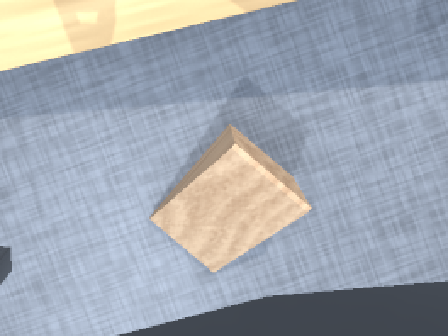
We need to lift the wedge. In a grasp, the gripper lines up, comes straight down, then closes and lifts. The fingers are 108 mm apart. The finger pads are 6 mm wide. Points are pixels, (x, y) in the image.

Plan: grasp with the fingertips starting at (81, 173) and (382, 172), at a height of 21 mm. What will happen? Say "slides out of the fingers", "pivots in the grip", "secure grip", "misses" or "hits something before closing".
slides out of the fingers
